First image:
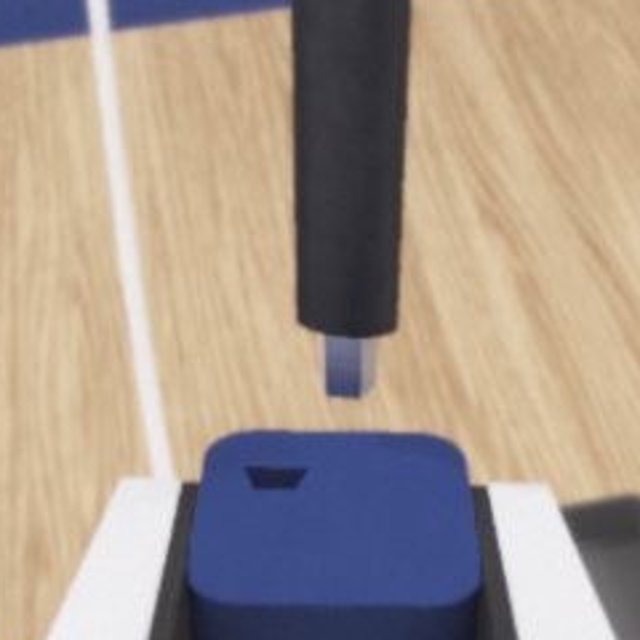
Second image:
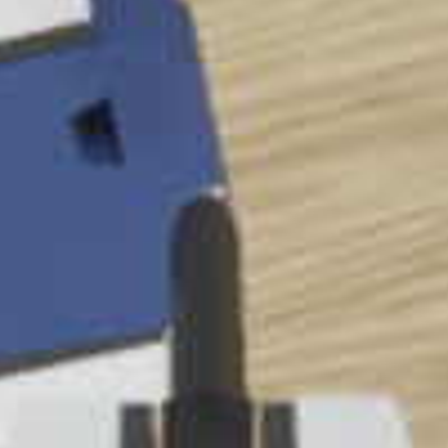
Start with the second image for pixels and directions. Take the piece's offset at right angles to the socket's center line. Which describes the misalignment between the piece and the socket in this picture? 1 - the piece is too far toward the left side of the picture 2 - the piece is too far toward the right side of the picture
2
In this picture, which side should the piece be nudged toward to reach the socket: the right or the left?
It should be nudged toward the left.
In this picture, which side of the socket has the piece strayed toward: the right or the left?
It has strayed toward the right.
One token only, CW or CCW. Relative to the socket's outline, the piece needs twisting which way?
CCW
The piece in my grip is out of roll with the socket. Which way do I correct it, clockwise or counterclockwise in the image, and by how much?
Counterclockwise, by 11°.
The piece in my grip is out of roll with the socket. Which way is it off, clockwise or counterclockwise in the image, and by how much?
Clockwise, by 11°.
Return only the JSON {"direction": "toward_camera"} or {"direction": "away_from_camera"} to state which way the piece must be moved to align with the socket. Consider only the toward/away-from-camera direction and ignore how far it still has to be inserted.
{"direction": "toward_camera"}
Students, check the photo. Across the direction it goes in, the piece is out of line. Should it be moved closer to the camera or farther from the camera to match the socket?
Closer
